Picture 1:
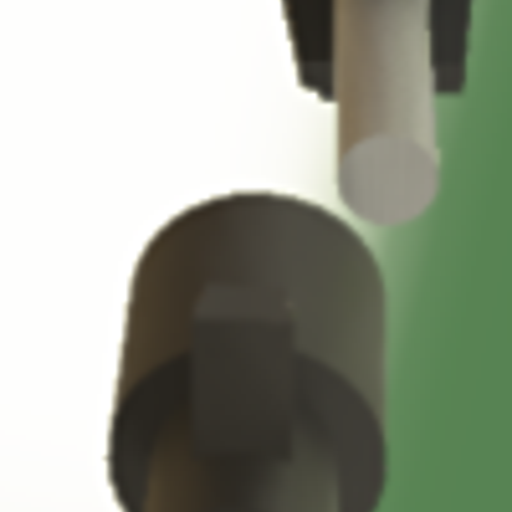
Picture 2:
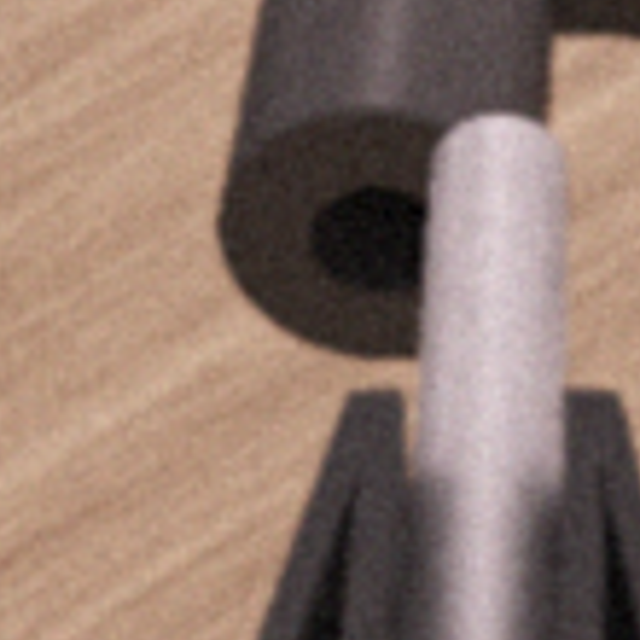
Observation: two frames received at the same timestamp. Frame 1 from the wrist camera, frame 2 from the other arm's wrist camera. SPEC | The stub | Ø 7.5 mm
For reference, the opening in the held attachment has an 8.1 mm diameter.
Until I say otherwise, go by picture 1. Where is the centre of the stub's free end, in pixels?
[387, 180]
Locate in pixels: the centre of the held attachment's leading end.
[255, 303]
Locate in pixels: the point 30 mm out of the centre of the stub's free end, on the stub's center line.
[395, 413]
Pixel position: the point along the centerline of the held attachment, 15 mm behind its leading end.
[248, 415]
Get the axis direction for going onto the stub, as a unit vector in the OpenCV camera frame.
[0.02, -0.64, 0.77]
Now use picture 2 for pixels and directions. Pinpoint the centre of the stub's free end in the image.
[500, 169]
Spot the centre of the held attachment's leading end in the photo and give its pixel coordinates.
[378, 241]
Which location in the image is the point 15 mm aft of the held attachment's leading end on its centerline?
[398, 92]
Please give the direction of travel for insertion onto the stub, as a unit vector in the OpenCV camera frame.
[0.00, 0.64, -0.77]
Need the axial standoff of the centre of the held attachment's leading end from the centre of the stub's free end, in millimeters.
5
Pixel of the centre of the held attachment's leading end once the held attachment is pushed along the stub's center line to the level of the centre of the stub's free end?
[373, 299]
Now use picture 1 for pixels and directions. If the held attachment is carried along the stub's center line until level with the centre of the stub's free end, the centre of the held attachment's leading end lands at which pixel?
[257, 265]
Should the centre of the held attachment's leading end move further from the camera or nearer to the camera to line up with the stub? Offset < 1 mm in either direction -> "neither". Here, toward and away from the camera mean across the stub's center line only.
Nearer
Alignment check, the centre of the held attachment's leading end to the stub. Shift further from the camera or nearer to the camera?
Nearer
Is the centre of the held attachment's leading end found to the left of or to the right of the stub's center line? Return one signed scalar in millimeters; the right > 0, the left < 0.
-10
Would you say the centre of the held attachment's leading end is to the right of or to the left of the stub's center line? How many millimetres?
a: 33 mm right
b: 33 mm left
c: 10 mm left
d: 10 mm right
c
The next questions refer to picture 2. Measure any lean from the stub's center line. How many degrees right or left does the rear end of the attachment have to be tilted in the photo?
2° left.
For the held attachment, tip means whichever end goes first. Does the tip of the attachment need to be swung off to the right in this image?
Yes.
